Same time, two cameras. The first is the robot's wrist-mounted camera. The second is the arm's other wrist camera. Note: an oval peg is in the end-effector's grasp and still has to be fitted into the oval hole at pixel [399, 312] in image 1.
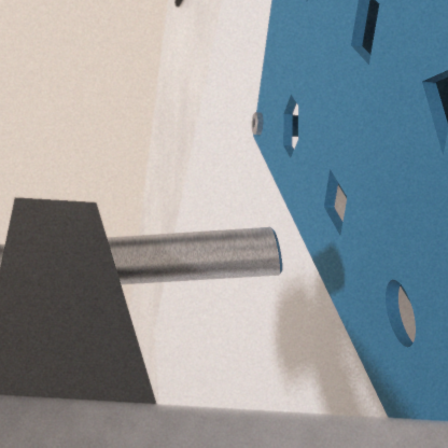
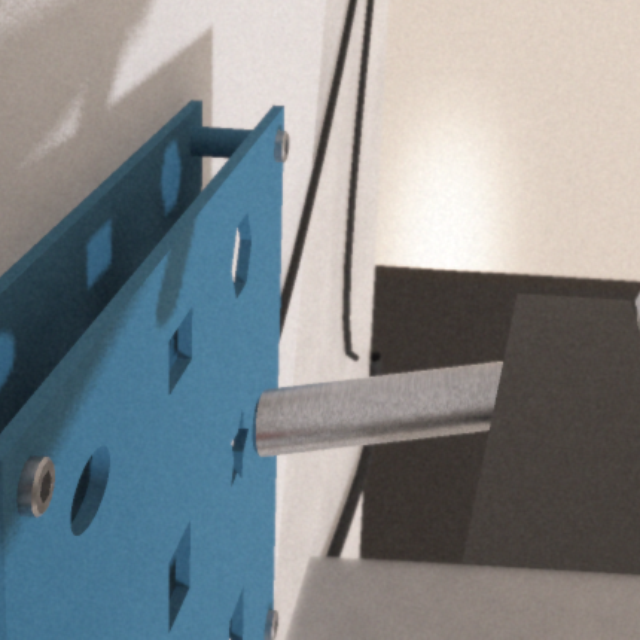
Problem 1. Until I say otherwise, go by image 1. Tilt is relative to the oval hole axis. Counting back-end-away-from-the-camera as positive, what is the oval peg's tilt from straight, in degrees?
7 degrees

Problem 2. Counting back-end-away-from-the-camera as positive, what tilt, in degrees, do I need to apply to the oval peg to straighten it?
-7 degrees

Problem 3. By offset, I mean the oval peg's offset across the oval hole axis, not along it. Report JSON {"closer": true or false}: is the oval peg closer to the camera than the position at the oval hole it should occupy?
{"closer": false}

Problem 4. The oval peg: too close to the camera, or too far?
Too far

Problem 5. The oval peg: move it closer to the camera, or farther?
Closer

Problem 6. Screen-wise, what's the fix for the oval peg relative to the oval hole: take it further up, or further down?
Take it further down on the screen.

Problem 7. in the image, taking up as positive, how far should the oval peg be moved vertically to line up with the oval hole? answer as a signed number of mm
-7.8 mm

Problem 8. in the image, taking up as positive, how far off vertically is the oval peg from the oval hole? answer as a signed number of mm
+7.8 mm

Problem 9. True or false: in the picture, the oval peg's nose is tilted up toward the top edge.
True

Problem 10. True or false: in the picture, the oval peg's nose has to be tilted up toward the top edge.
False

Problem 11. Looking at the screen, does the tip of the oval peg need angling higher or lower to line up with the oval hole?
Lower
